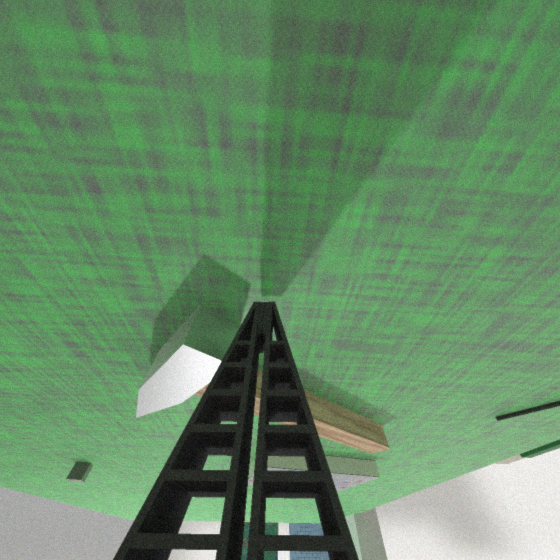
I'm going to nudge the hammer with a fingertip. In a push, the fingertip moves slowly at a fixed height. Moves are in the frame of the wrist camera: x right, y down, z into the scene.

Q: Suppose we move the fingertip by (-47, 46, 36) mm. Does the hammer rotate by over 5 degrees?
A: No

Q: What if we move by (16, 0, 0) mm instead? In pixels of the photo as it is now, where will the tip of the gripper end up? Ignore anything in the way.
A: (292, 311)

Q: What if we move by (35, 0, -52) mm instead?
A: (352, 334)

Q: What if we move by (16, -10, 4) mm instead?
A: (291, 294)
